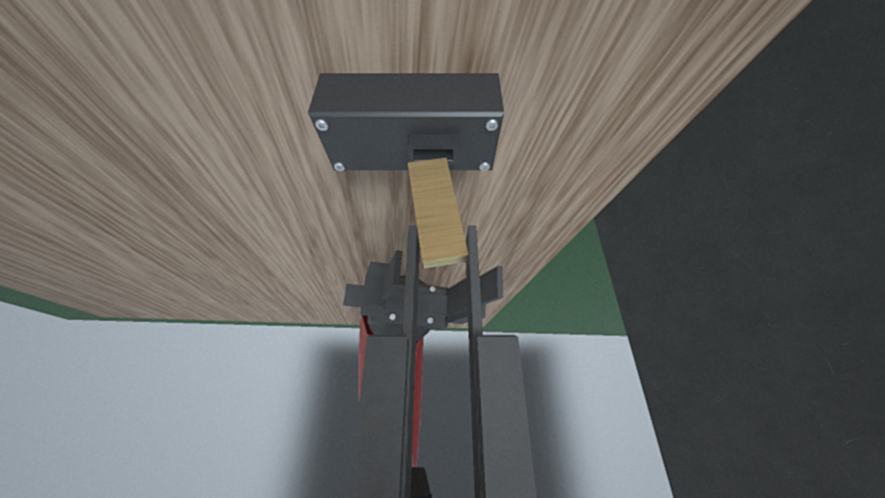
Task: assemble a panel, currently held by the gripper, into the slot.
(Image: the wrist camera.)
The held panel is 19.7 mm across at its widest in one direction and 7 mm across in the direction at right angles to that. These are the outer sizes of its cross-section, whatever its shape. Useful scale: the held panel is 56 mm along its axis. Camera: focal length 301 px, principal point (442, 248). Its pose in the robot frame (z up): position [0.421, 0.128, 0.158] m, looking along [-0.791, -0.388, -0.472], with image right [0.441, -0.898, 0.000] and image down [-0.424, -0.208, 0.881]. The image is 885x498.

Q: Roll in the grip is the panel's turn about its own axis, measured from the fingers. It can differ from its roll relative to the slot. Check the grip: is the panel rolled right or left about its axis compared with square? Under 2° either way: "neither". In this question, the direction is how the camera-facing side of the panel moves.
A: neither
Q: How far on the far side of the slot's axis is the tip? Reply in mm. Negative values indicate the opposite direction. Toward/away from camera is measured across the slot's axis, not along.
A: 1
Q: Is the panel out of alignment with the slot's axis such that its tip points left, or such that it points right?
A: Left
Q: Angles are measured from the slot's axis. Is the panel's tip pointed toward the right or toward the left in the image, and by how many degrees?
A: Toward the left, 10°
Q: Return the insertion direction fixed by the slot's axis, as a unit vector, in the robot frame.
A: [0.00, 0.00, -1.00]
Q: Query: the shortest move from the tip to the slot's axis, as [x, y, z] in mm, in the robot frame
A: [1.7, -2.5, 0.0]
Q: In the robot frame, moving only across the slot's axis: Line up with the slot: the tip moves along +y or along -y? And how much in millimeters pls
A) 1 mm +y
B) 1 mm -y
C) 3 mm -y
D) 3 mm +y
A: C
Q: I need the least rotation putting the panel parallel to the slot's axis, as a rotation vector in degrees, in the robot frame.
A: [-9, -3, 0]
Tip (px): (427, 164)
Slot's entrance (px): (433, 155)
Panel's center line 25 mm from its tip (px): (434, 204)
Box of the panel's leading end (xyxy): [407, 157, 446, 171]
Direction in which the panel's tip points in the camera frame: [-0.16, -0.88, 0.45]
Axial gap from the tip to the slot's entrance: 6 mm
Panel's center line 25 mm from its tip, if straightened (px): (426, 204)
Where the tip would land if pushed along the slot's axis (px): (427, 155)
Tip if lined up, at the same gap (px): (433, 164)
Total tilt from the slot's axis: 10°
